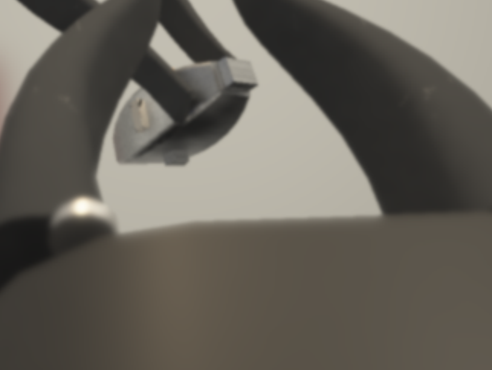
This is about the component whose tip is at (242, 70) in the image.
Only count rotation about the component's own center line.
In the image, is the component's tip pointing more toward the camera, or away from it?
Toward
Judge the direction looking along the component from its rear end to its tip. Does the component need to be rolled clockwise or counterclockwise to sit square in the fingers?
Clockwise
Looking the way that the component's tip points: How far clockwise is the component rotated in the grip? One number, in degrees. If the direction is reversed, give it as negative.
-16
